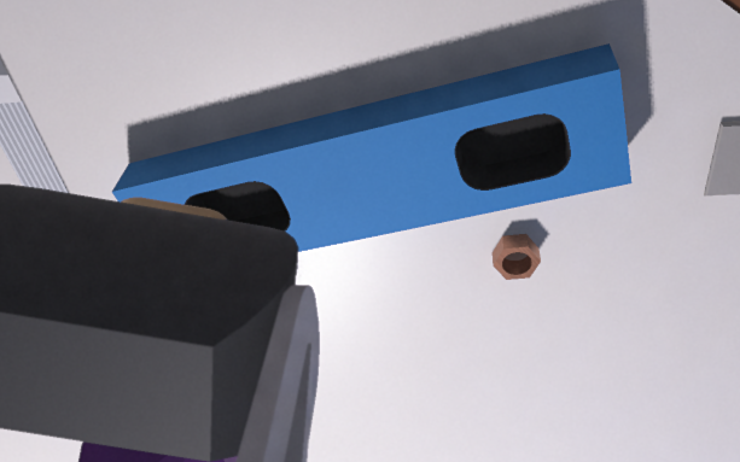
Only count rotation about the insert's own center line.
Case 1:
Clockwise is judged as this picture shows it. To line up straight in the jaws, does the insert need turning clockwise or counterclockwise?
counterclockwise

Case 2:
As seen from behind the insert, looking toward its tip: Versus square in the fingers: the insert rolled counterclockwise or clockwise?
clockwise
